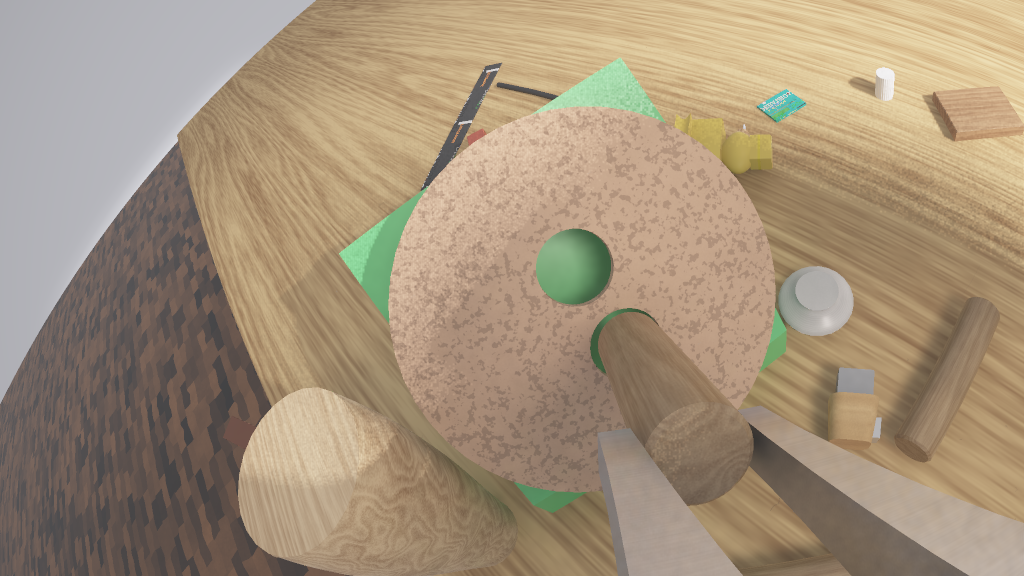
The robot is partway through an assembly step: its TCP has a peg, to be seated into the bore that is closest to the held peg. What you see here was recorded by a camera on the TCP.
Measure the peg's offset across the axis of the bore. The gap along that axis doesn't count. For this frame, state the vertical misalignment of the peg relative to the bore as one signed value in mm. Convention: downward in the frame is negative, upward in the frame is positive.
+4 mm
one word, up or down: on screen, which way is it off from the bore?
up
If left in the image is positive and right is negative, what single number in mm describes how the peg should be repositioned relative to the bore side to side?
-2 mm
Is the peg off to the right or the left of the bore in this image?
The left
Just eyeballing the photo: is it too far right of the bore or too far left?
It's too far left.
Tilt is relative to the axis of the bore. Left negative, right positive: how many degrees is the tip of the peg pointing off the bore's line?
4°
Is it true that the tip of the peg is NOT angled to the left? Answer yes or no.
yes
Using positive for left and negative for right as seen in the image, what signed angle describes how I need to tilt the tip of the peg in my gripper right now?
4°
